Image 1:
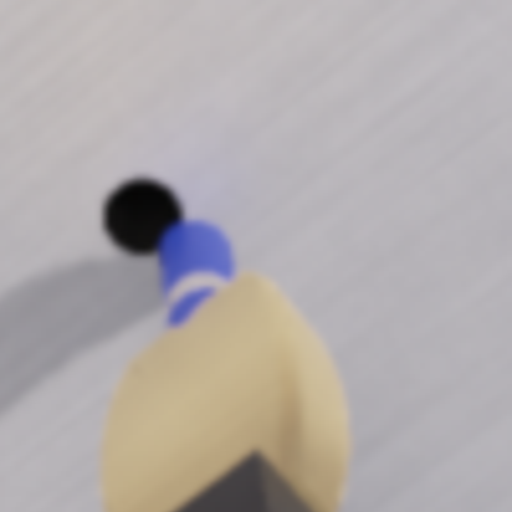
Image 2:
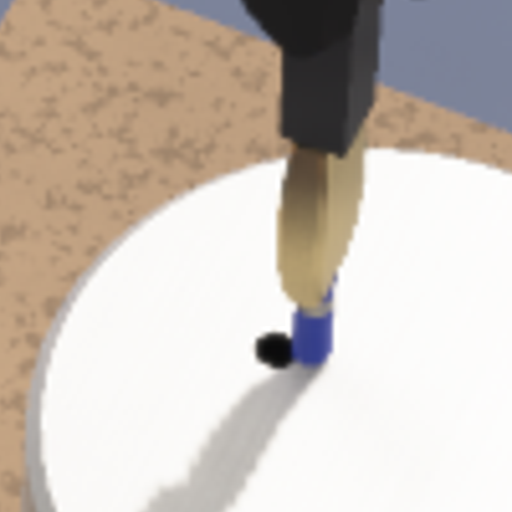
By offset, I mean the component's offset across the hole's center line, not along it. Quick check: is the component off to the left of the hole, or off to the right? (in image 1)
It's off to the right.
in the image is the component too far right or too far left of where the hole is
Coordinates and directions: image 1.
too far right
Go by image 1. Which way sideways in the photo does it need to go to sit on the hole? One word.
left
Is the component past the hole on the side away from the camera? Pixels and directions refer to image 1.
Yes
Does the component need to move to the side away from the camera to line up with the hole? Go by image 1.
No
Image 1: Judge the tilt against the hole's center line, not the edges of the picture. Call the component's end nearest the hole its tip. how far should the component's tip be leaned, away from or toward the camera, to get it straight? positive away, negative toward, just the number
-3°
